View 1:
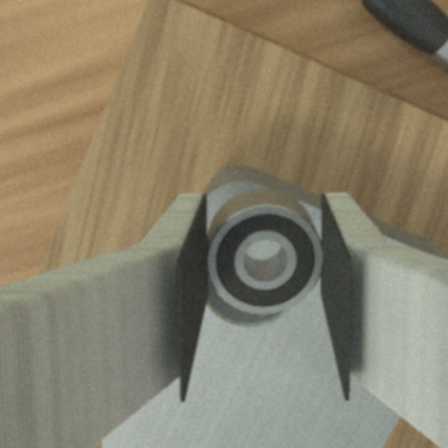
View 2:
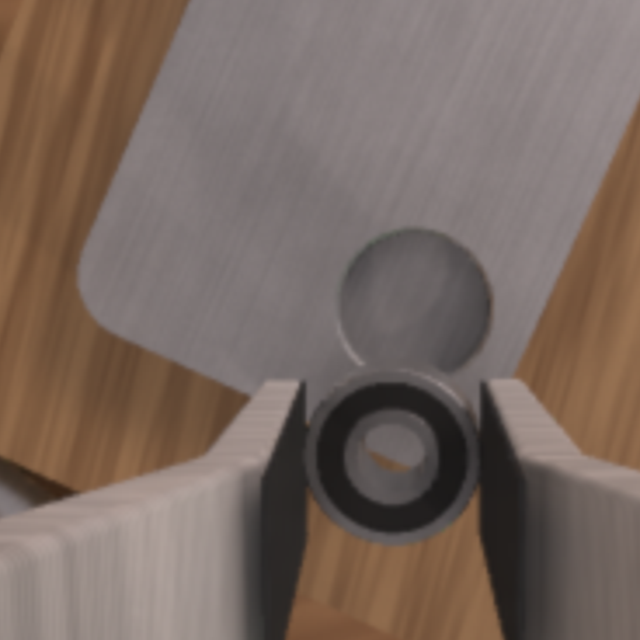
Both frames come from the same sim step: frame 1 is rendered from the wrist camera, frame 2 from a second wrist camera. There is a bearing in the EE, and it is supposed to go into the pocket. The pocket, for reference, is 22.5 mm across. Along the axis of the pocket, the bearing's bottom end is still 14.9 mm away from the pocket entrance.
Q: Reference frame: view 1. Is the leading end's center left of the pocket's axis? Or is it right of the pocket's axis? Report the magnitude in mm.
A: Right, 3 mm
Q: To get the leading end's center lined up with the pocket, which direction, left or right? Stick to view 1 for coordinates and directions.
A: Left
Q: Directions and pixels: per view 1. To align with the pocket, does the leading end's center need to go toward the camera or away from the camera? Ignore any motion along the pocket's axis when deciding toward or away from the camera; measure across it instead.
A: Away
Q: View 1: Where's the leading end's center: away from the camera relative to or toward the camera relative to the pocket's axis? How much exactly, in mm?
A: Toward, 16 mm
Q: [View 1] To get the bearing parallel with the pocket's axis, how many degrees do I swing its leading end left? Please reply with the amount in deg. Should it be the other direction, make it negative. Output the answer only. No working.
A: -2.2
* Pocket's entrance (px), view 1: (250, 280)
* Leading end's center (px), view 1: (261, 240)
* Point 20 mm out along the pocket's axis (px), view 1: (253, 328)
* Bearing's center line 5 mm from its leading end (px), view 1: (263, 251)
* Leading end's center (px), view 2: (397, 440)
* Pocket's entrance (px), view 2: (413, 307)
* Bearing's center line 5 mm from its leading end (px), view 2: (394, 449)
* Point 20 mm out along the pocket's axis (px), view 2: (410, 320)
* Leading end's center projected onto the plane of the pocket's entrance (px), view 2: (401, 418)
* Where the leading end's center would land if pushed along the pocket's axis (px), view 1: (259, 213)
